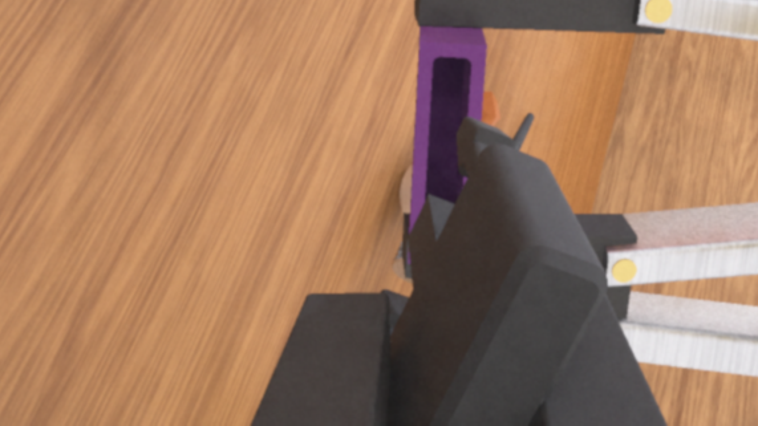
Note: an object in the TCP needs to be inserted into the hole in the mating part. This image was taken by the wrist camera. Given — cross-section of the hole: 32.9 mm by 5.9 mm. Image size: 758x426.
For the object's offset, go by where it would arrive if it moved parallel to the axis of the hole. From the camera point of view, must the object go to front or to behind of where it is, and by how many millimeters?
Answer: To behind, 2 mm
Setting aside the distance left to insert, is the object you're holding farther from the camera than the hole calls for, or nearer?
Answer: Nearer
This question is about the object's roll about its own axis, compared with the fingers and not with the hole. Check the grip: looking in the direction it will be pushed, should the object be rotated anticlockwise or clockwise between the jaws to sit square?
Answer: It should be rotated anticlockwise between the jaws.
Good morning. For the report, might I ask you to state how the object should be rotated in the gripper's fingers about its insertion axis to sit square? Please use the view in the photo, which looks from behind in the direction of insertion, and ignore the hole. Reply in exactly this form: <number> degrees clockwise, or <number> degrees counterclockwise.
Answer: 26 degrees counterclockwise
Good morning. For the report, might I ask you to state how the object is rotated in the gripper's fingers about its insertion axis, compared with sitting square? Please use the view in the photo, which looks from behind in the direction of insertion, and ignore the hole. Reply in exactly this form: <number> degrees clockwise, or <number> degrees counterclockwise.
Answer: 26 degrees clockwise
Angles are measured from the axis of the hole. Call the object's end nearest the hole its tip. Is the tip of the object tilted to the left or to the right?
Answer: The tip is tilted to the left.
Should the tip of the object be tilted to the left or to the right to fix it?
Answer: The tip should be tilted to the right.
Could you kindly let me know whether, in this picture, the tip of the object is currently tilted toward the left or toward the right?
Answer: The tip is tilted toward the left.
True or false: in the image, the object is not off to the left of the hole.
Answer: False
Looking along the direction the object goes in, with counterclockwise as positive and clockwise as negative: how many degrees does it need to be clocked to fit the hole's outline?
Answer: 21°
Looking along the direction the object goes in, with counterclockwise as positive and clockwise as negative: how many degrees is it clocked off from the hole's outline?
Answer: -21°
